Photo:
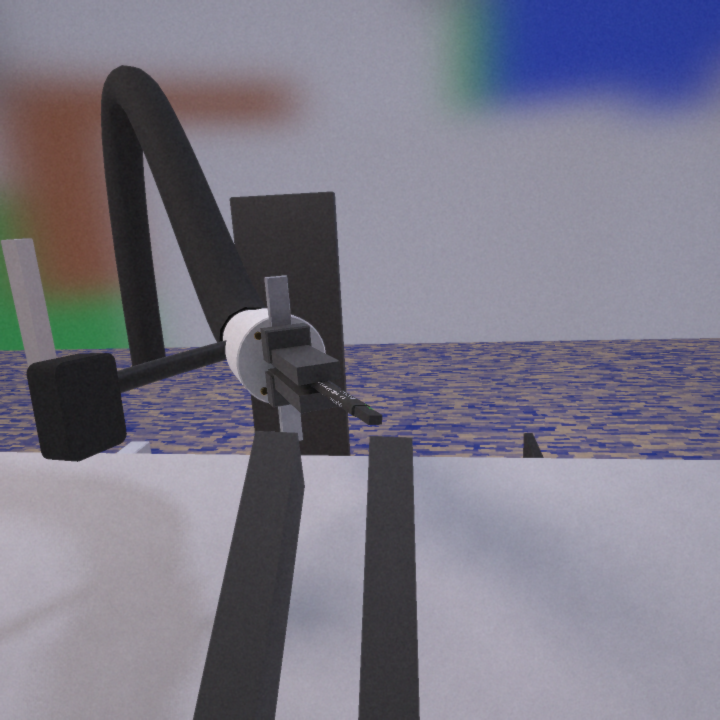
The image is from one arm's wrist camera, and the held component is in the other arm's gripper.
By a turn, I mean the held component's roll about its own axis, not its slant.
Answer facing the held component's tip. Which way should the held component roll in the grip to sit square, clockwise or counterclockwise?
Counterclockwise
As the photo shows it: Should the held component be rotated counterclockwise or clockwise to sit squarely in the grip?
Counterclockwise
